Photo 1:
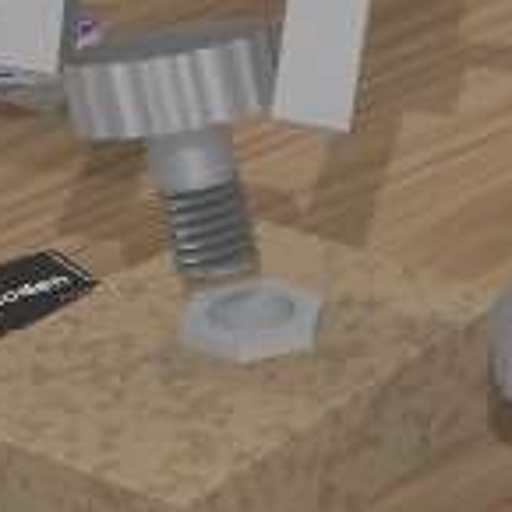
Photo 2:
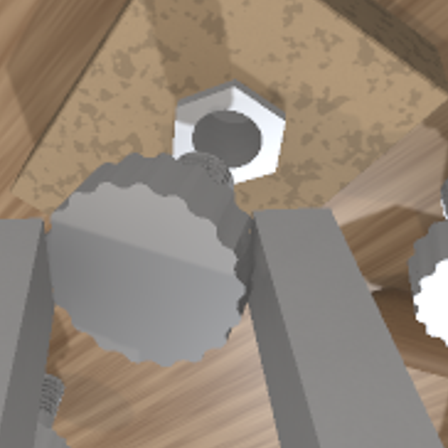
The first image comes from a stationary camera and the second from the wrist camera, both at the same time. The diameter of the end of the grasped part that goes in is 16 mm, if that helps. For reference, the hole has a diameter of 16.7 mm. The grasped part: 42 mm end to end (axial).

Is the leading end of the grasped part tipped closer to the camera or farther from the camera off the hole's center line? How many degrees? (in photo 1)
closer, 13.2°
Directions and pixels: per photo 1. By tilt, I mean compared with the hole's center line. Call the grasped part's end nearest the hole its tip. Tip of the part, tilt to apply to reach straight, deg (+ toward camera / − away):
-13.2°
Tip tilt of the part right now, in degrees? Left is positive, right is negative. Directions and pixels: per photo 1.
-6.5°
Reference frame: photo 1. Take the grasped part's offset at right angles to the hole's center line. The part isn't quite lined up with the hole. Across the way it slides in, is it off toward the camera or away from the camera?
toward
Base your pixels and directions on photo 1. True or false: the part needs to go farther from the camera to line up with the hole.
True
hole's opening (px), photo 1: (252, 311)
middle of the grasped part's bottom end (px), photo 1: (218, 267)
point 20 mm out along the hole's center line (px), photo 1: (241, 215)
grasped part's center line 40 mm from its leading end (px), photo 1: (168, 54)
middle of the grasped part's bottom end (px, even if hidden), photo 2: (201, 181)
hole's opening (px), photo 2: (226, 140)
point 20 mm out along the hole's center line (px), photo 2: (217, 192)
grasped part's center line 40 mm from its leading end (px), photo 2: (142, 273)
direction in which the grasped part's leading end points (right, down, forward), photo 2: [0.35, -0.45, 0.82]
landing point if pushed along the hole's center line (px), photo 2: (207, 153)
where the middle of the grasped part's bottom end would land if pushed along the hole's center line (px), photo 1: (225, 321)
